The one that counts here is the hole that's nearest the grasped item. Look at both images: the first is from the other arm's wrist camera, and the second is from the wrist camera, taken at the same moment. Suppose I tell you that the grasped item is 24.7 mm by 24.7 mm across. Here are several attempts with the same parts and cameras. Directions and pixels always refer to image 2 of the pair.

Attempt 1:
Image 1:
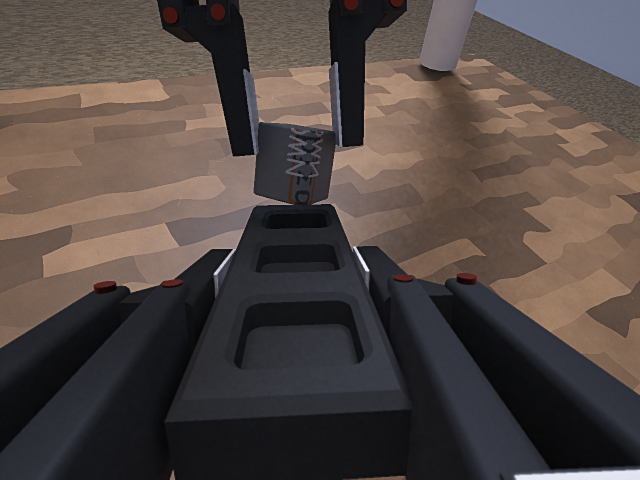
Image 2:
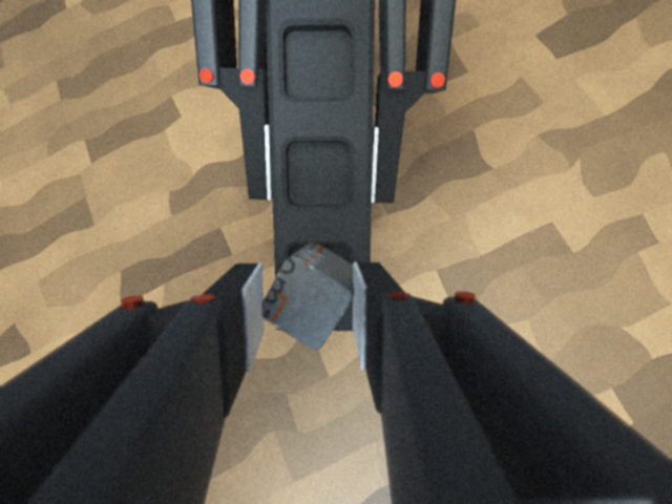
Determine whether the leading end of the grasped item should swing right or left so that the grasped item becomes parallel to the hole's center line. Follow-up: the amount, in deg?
7.7° left
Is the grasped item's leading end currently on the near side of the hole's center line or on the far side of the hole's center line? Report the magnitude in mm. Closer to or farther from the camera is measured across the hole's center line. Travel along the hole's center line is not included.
0.8 mm to the near side
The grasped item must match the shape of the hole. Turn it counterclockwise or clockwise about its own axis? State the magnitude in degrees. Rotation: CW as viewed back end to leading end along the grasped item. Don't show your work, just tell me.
30.2° counterclockwise
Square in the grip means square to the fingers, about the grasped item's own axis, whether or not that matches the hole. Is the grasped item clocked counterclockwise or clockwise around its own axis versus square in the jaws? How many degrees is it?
30.2° clockwise
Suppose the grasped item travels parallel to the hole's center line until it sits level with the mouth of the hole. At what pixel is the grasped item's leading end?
x=323, y=274
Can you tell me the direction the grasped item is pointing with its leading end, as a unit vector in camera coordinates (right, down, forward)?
[0.17, -0.20, 0.96]

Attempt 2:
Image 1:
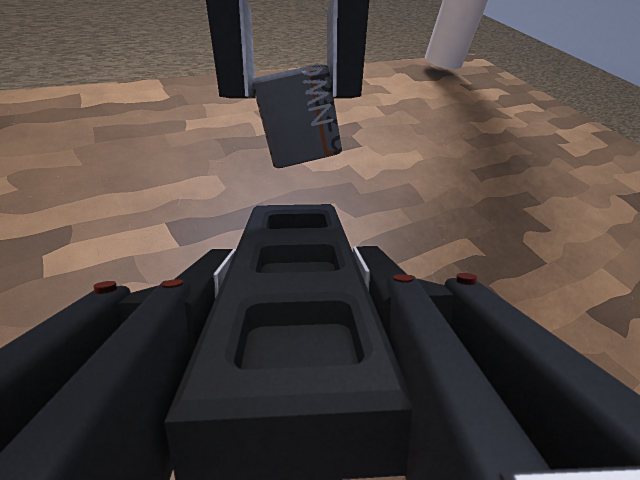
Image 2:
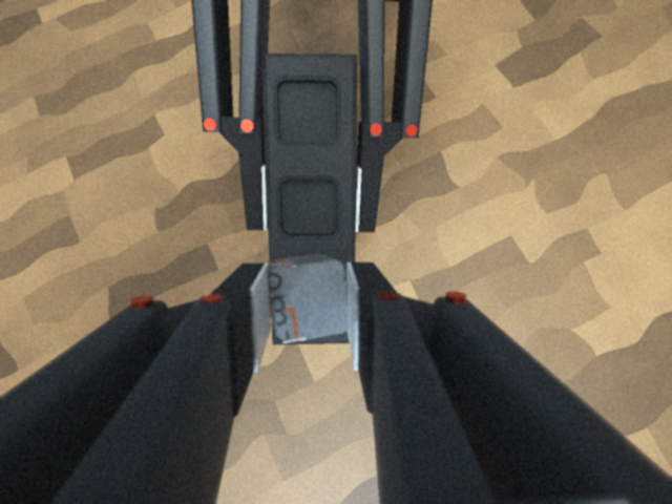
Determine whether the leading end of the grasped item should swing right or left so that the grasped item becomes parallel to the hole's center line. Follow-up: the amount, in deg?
10.2° right
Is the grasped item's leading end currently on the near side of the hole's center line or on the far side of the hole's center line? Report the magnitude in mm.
12.6 mm to the near side
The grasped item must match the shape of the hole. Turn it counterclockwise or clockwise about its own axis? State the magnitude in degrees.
5.3° clockwise
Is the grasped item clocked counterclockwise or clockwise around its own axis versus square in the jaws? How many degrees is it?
6.0° counterclockwise
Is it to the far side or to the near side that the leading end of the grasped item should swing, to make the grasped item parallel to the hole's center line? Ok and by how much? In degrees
9.2° to the near side
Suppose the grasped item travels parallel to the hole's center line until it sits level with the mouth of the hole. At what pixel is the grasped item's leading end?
x=302, y=269
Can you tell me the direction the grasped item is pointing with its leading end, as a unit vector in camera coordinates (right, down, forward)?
[-0.24, -0.07, 0.97]
